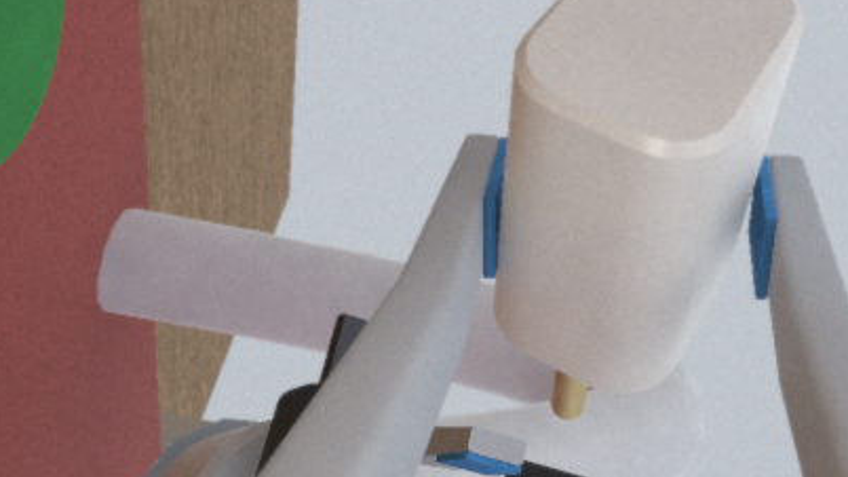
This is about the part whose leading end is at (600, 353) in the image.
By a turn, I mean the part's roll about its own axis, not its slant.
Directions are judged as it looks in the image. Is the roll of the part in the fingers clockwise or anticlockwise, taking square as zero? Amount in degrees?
clockwise, 24 degrees
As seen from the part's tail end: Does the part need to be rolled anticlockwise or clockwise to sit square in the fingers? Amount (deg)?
anticlockwise, 24 degrees
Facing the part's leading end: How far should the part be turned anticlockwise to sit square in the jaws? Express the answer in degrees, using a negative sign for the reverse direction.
-24
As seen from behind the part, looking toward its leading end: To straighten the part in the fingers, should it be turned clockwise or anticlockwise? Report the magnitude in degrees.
anticlockwise, 24 degrees
